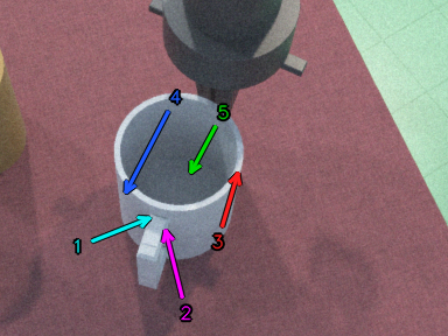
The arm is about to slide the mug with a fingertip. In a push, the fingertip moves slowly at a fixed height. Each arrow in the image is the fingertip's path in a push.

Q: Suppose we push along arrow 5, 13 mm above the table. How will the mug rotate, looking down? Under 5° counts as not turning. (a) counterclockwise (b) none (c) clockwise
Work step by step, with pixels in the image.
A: The push goes from (215, 127) to (191, 172).
In the image, it goes mostly down.
The center of mass is at (174, 192). Projected to the push's height, it's at (173, 207).
The push's line passes through the center of mass.
Pushing down, through the center of mass, slides it with almost no turn.
Answer: b
